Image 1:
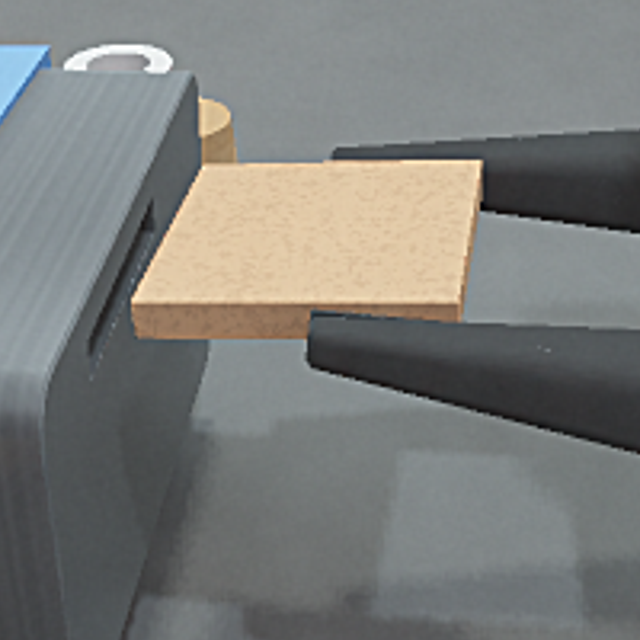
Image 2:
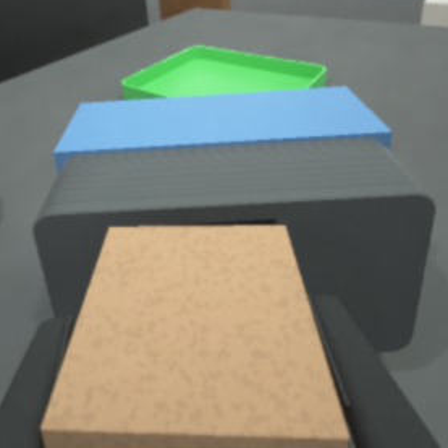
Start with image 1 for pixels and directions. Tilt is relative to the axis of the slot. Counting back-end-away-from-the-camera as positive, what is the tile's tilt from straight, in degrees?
-5 degrees
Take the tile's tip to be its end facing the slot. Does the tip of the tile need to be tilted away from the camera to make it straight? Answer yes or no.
no
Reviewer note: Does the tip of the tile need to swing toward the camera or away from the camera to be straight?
The tip needs to swing 5° toward the camera.
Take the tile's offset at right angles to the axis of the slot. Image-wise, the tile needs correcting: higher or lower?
Lower
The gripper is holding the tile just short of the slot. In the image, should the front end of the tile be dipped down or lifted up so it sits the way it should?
up
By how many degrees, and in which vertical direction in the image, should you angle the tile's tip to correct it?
3° up
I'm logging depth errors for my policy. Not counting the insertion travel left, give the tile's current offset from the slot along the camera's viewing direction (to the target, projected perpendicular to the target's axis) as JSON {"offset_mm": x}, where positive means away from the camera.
{"offset_mm": -3.2}
